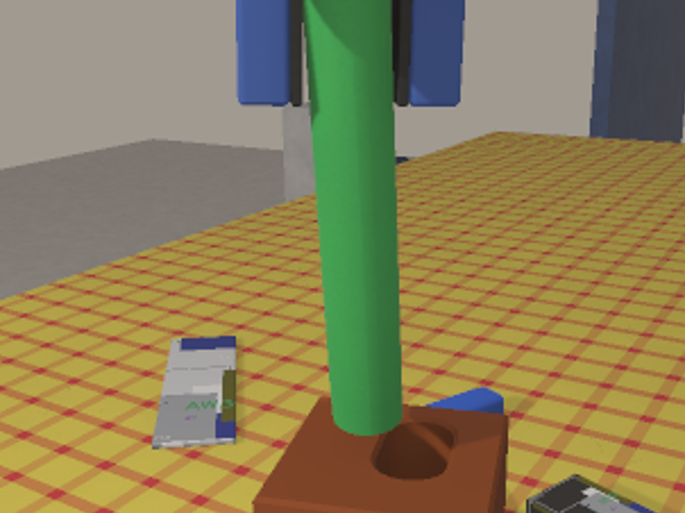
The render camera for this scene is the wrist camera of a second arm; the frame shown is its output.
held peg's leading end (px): (365, 398)
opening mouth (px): (415, 445)
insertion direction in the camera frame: [0.02, 0.95, 0.30]
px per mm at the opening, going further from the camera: 2.2
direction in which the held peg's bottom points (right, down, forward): [0.06, 0.89, 0.44]
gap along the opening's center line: 10 mm
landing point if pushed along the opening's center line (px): (365, 438)
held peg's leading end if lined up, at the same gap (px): (415, 405)
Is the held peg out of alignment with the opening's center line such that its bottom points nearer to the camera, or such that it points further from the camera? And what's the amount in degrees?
further, 9.2°
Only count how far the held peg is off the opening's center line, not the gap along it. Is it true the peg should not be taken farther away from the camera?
Yes
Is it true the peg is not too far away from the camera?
No
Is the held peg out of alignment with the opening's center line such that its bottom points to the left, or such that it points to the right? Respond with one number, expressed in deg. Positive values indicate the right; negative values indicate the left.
1.7
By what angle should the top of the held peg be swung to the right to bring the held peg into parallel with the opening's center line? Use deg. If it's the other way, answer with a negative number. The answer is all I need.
1.7
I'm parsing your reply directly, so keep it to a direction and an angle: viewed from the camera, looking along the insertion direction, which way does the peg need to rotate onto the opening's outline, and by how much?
clockwise 18.2°
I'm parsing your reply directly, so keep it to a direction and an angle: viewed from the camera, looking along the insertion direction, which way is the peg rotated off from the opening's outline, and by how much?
counterclockwise 18.2°
